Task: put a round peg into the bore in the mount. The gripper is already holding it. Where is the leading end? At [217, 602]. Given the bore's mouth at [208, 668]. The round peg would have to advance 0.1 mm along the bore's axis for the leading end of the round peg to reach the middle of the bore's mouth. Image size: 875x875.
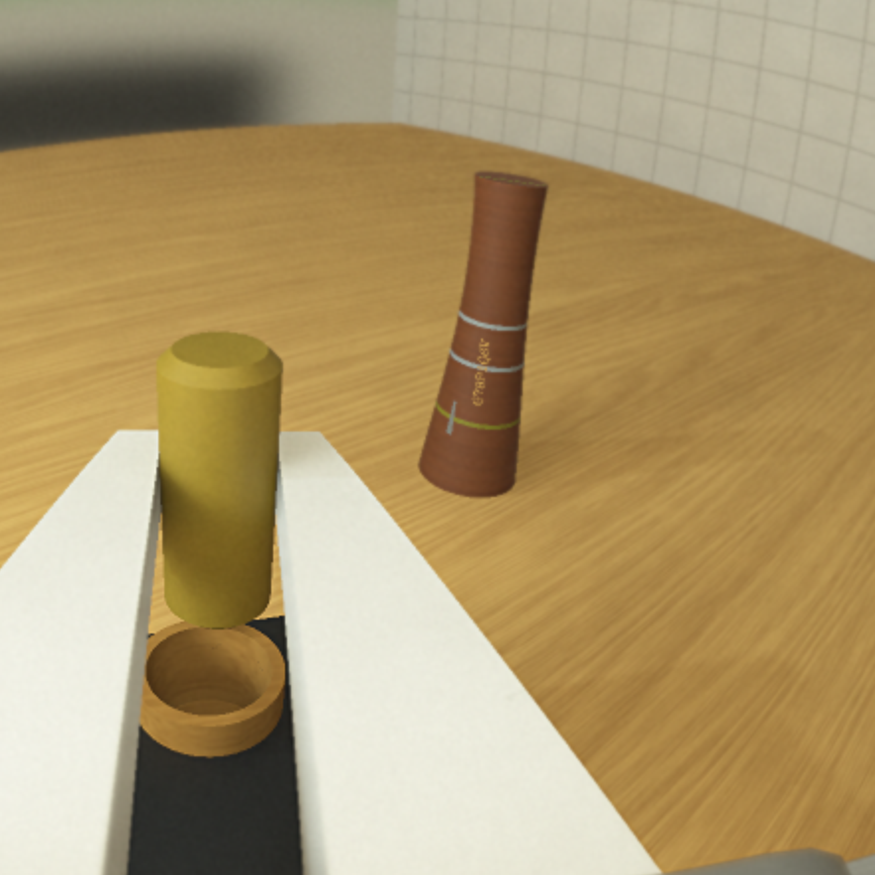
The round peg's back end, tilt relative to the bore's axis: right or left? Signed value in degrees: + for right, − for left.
0
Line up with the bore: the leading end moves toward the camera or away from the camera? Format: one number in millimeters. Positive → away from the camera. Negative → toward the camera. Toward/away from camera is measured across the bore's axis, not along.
-14.8
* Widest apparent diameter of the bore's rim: 127 px
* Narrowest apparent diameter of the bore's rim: 89 px
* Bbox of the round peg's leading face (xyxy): [177, 577, 257, 629]
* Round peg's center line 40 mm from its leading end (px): [219, 369]
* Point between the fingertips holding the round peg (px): [218, 455]
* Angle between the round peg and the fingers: 90 degrees
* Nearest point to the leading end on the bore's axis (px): [208, 667]
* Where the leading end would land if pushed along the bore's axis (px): [217, 603]
